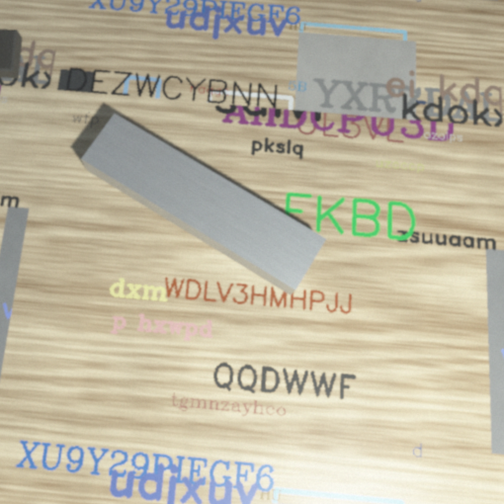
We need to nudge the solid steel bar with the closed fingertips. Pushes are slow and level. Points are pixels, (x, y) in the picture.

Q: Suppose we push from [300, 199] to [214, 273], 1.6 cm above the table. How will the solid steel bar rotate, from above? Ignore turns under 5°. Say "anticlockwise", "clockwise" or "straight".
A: clockwise
